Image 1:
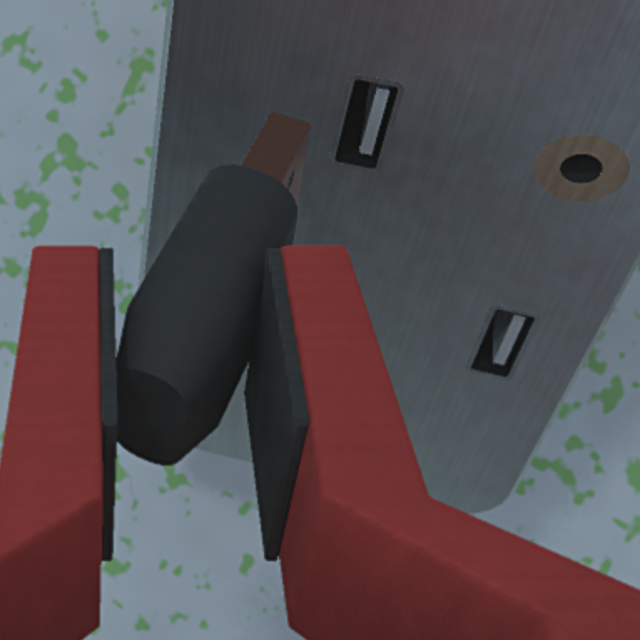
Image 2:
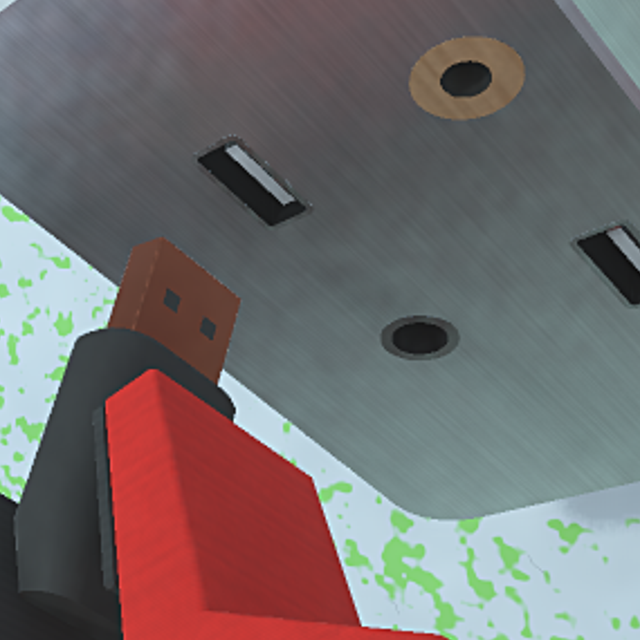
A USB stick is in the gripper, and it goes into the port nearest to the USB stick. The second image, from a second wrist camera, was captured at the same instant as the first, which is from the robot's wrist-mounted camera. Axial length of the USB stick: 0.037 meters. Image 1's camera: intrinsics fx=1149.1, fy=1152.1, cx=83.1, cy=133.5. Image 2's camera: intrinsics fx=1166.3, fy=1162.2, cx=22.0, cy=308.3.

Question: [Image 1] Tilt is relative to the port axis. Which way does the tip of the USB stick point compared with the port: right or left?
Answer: Right

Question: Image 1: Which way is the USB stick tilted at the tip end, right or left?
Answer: Right

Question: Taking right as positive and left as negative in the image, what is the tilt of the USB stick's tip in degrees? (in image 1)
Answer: 10.8°

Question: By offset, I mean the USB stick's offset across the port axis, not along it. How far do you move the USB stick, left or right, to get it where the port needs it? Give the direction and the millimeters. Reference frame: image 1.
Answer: 8 mm right

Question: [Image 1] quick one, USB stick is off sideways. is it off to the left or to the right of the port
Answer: to the left

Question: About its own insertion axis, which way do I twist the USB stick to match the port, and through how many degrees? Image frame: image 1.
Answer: Clockwise, through 2.0 degrees.

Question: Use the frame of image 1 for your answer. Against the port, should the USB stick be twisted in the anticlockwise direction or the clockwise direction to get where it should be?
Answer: clockwise

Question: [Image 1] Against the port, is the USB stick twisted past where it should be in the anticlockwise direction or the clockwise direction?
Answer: anticlockwise
